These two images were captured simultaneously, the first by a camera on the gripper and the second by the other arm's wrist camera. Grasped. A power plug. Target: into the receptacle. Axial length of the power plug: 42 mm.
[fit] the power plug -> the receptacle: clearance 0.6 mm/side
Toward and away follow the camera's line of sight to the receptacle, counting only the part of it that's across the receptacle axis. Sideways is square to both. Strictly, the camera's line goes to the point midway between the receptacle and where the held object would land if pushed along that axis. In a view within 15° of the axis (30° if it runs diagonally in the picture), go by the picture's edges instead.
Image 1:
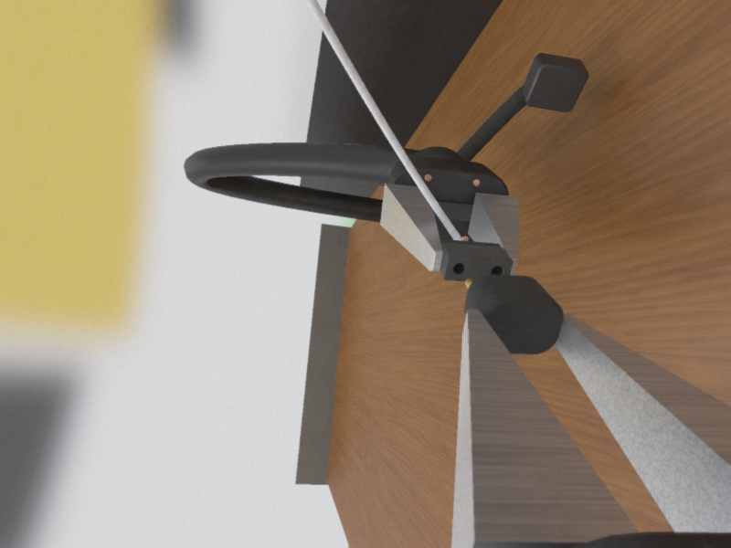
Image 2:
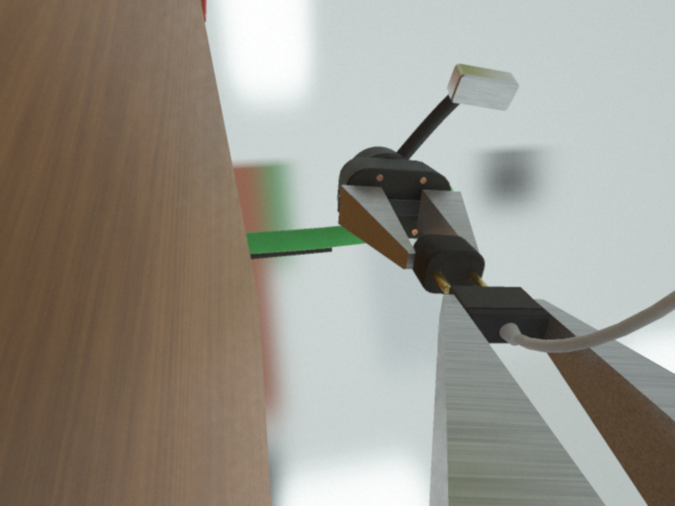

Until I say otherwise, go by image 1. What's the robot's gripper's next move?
Shift the power plug 2.6 mm left and 1.7 mm up in the image. Then slide it straight in.

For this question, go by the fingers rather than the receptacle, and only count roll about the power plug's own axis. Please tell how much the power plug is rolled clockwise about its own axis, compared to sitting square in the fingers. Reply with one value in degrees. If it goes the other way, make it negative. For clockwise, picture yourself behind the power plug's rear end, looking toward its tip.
-1

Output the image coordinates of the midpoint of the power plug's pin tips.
[489, 282]

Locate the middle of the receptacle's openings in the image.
[478, 270]

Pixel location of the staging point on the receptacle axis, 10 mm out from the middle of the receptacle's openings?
[484, 279]

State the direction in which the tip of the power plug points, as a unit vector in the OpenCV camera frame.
[-0.04, -0.42, 0.91]

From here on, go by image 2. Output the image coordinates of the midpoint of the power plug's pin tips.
[467, 290]

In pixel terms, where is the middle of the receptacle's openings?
[482, 299]

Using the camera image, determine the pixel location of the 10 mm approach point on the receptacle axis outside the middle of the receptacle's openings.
[474, 288]

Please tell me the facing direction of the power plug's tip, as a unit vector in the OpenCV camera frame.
[0.09, 0.40, -0.91]

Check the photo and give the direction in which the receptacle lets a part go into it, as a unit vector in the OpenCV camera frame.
[0.08, 0.40, -0.91]

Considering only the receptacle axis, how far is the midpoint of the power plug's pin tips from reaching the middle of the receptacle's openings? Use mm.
10.2 mm

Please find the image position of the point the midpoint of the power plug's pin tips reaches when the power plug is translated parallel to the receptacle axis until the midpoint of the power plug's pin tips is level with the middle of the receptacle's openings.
[476, 302]

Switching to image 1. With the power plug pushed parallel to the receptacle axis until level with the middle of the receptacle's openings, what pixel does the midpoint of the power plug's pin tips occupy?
[483, 273]
